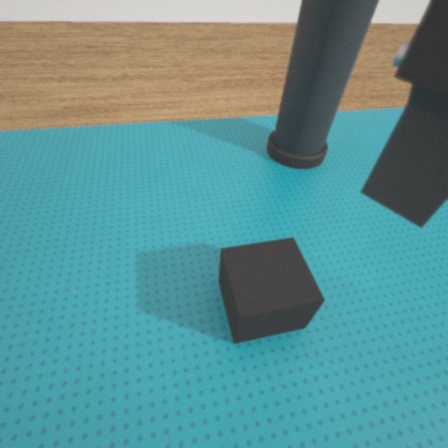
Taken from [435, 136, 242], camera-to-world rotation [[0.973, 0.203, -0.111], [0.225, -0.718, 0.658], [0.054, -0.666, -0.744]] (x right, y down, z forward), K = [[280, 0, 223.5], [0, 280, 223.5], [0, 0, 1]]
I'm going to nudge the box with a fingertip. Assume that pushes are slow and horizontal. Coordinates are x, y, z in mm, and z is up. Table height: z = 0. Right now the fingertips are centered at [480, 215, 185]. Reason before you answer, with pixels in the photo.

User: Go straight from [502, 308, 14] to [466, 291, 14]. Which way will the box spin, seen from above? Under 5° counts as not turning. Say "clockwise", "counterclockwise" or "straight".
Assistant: Center of mass: [264, 289]
Path: [316, 266] to [278, 272]
Looking along the push, its line passes 21 mm right of the center of mass.
Pushing on the right turns it counterclockwise.
Answer: counterclockwise
